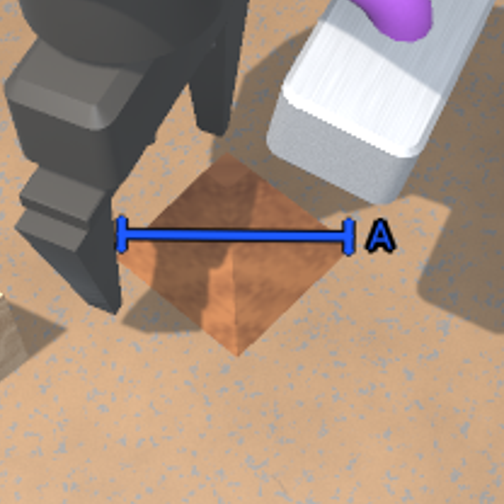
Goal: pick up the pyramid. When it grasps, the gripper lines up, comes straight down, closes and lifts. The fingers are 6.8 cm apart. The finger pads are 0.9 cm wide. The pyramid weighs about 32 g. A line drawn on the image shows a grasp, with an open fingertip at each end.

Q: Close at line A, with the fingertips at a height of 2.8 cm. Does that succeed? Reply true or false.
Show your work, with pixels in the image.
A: Open fingertips: (121, 234) and (348, 236)
Way in: clear.
The fingers overlap it by 1.5 cm from their tips.
They meet a corner or a slope.
That's too steep for friction to hold.
Answer: false
